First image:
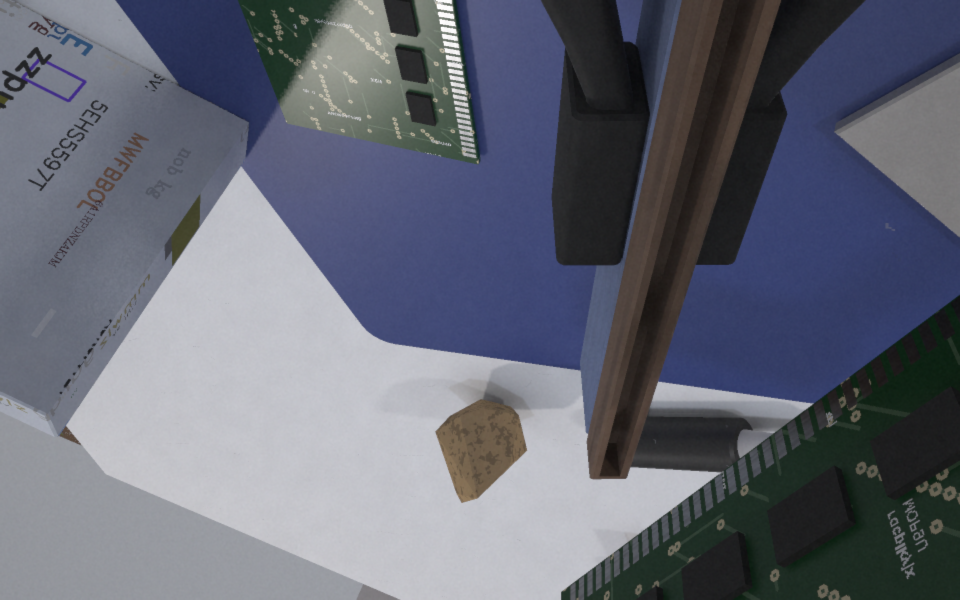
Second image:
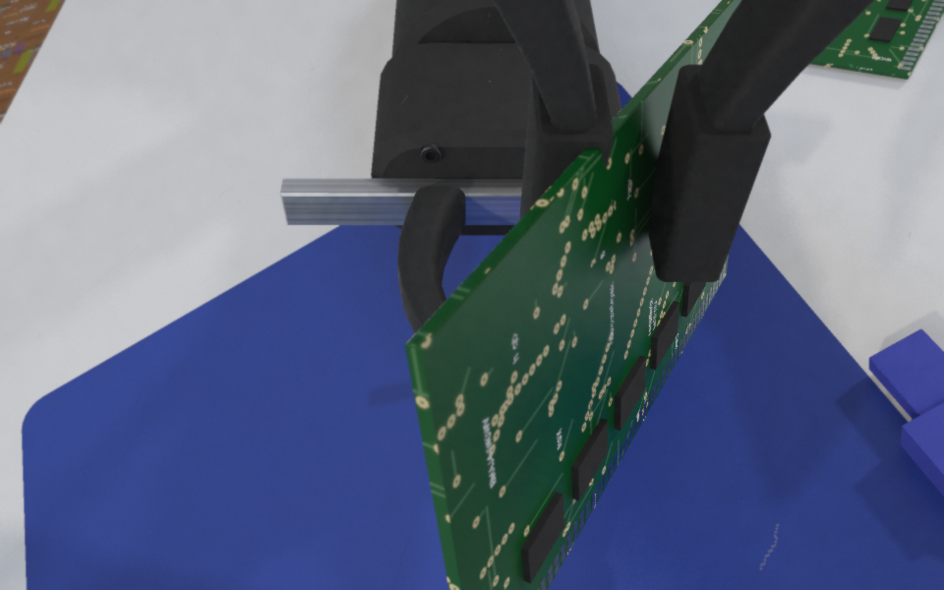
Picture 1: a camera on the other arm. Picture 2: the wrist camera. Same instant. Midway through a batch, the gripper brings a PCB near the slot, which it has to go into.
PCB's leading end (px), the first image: (812, 409)
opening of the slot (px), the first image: (658, 303)
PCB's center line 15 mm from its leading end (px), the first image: (841, 524)
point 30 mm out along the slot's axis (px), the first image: (696, 555)
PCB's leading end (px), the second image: (626, 440)
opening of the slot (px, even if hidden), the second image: (522, 470)
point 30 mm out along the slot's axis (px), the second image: (534, 372)
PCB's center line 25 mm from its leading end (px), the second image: (630, 317)
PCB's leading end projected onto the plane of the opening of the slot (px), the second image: (614, 479)
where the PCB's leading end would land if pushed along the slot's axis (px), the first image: (787, 311)
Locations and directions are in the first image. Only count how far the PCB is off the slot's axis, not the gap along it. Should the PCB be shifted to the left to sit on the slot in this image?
Yes
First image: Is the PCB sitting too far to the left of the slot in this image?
No
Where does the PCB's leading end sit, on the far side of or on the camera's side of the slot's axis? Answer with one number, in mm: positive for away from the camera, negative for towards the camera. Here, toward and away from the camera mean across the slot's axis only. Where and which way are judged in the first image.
+7
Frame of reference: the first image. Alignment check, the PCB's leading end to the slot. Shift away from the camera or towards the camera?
towards
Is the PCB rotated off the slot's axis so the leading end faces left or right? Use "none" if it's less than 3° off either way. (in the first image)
none
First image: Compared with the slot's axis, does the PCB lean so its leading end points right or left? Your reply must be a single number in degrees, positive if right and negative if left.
+1
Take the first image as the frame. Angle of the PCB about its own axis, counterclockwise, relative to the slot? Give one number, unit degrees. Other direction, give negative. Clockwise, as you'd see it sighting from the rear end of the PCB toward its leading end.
-30
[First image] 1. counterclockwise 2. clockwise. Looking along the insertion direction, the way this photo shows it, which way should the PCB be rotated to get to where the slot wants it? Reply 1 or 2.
1
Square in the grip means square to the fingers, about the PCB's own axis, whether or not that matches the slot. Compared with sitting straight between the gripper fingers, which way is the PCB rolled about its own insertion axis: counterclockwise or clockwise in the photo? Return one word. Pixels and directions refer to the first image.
clockwise
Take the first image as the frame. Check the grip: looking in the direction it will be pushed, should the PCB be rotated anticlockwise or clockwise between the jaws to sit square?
It should be rotated anticlockwise between the jaws.
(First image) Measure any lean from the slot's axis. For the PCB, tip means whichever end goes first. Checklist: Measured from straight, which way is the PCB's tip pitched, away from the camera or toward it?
The tip is pitched 15° away from the camera.
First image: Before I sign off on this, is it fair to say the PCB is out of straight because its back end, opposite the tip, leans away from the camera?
No
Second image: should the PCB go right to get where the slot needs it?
no
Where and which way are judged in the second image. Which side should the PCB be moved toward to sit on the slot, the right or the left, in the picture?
left
